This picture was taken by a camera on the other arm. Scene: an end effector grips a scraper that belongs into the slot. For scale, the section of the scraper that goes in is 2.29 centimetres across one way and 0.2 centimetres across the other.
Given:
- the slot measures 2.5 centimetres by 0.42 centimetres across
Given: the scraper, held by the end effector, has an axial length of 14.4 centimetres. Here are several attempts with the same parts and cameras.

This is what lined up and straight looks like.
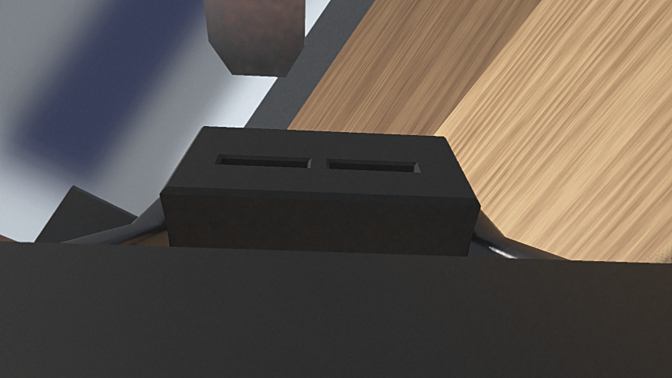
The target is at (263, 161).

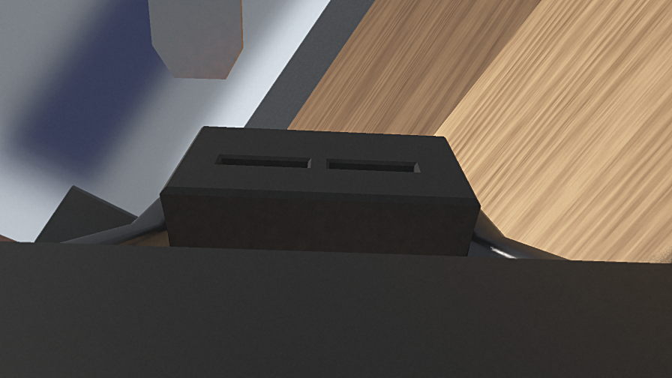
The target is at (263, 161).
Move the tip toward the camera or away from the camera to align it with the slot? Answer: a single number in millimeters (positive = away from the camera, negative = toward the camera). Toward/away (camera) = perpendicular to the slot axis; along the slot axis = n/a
-8.0
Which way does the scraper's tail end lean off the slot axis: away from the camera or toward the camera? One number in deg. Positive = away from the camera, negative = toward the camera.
+18
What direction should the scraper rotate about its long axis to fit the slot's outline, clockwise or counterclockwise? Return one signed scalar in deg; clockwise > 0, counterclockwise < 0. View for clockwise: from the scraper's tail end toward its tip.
-2
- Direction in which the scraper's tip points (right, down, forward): [-0.03, 0.96, 0.27]

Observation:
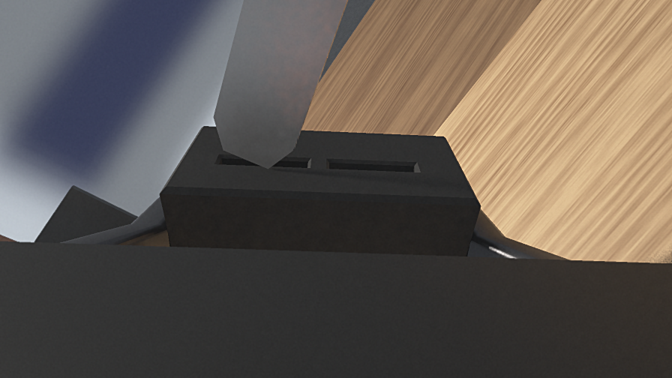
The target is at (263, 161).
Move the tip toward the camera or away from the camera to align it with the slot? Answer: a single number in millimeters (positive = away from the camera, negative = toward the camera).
+2.2
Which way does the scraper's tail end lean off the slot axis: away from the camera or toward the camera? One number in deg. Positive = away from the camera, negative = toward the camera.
+4
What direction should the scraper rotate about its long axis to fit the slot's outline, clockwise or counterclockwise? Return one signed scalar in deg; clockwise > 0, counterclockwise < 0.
-11
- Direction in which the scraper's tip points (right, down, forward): [-0.36, 0.84, 0.40]
